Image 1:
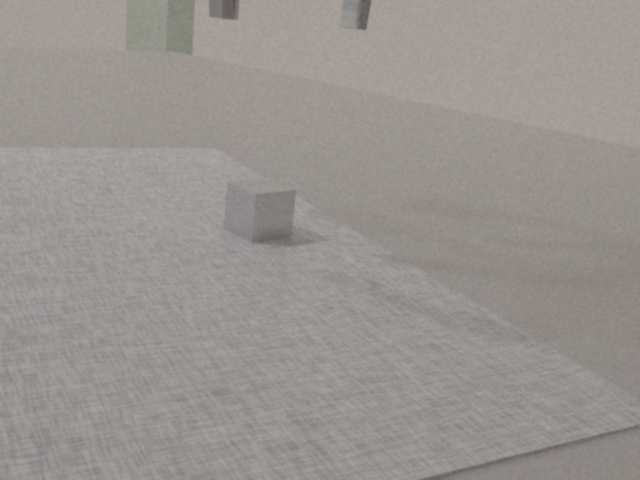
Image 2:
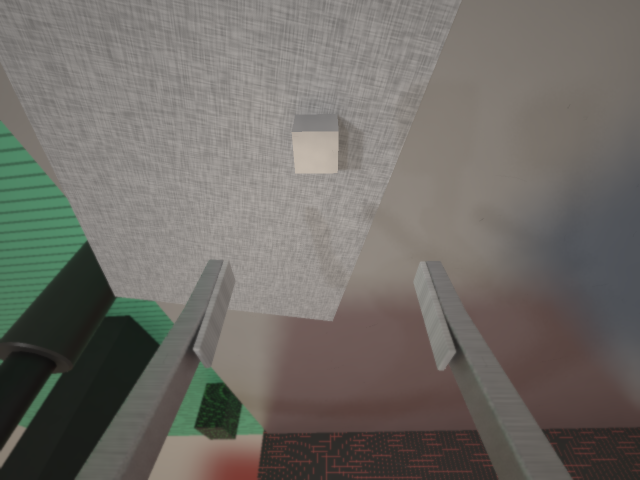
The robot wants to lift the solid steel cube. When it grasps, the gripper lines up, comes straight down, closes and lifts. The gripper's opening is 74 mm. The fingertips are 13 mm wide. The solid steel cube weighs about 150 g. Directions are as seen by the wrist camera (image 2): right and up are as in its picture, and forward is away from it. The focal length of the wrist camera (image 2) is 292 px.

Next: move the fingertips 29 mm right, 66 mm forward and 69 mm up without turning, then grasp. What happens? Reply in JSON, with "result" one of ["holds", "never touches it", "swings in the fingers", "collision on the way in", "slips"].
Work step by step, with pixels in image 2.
Open fingertips: (309, 149) and (427, 149)
Their height above the table: 17 mm
Way in: a finger hits the solid steel cube at (306, 165).
Answer: {"result": "collision on the way in"}
